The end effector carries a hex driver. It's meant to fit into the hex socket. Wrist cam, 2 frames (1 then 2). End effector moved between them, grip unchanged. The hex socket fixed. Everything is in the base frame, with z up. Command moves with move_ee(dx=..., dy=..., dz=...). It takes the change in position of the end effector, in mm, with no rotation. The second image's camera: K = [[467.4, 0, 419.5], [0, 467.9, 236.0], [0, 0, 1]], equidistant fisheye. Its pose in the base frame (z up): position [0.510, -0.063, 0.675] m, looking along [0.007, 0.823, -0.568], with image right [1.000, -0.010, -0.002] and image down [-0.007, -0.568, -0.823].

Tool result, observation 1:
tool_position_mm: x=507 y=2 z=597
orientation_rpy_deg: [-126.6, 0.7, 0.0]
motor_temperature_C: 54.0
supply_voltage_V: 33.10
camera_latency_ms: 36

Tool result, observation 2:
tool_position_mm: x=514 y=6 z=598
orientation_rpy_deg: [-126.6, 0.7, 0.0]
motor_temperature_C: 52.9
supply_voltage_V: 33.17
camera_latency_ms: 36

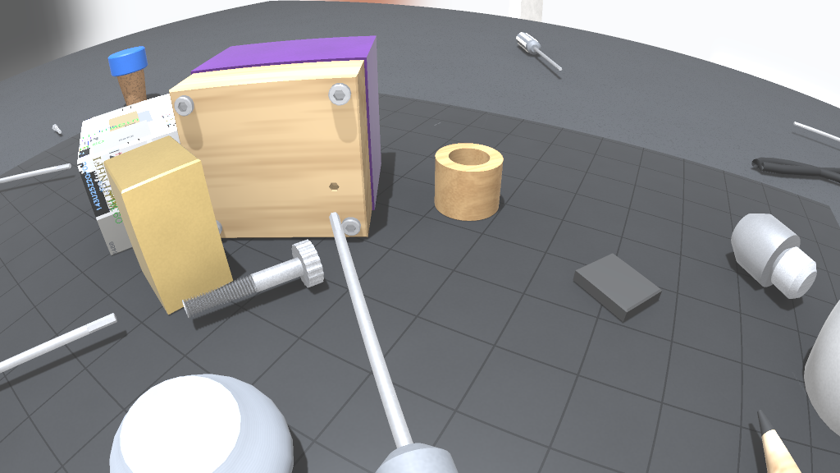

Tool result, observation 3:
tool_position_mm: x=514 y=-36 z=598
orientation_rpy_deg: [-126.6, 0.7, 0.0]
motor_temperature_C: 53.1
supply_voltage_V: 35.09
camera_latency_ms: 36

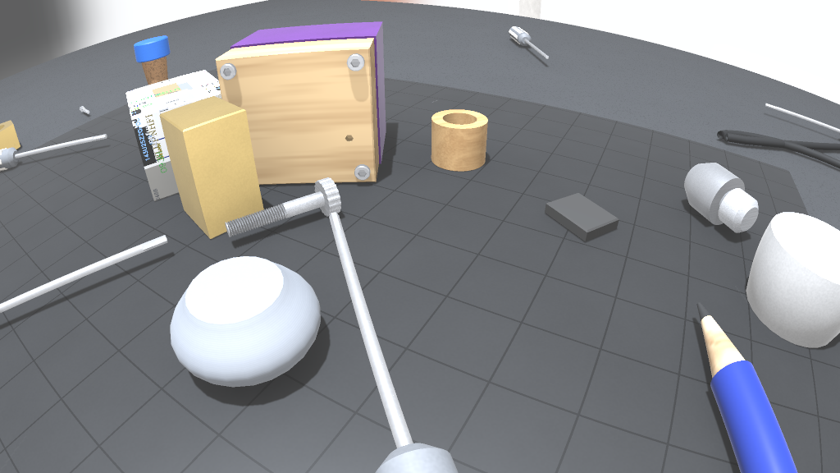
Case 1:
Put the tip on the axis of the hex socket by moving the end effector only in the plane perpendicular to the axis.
move_ee(dx=-3, dy=0, dz=0)

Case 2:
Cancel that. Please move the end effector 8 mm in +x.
move_ee(dx=8, dy=0, dz=0)
